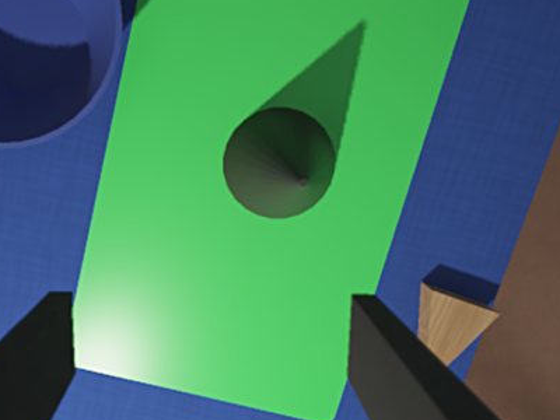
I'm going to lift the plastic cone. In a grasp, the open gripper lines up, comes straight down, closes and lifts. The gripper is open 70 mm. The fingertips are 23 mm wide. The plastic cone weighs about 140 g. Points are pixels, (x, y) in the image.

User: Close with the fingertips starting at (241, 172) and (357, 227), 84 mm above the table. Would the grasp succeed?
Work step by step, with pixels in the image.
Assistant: Way in: clear.
Between the pads: nothing. They close 4 mm short of it.
Answer: No.
